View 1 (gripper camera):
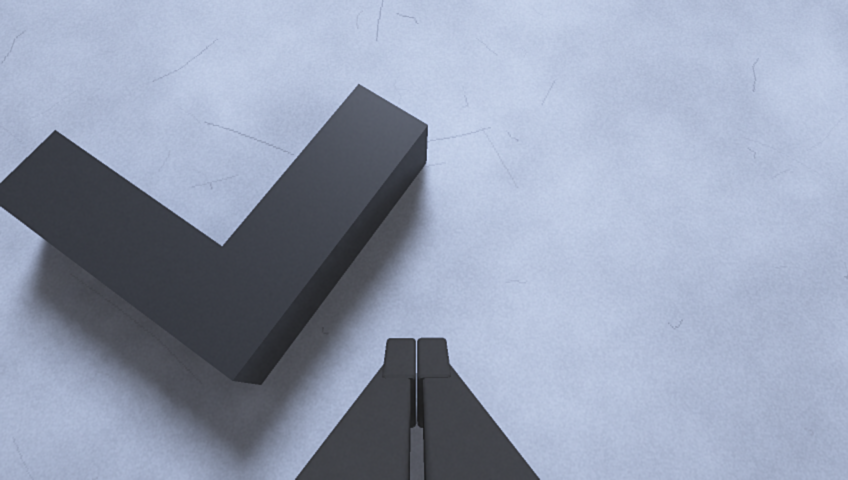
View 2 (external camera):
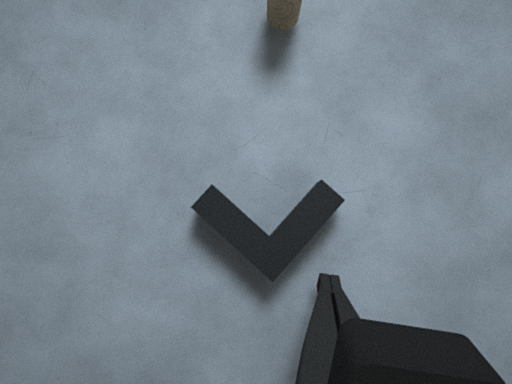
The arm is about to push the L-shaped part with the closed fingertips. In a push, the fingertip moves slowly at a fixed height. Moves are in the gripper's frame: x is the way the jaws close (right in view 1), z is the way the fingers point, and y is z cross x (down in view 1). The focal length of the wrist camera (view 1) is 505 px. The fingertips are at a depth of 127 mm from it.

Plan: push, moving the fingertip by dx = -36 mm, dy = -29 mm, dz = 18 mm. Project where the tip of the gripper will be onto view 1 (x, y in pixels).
(283, 232)

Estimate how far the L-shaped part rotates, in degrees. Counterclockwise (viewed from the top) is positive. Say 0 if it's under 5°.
11

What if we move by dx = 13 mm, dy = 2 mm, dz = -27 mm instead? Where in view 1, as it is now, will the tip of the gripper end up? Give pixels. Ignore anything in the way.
(479, 433)

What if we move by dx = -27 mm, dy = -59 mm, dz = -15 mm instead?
(276, 121)
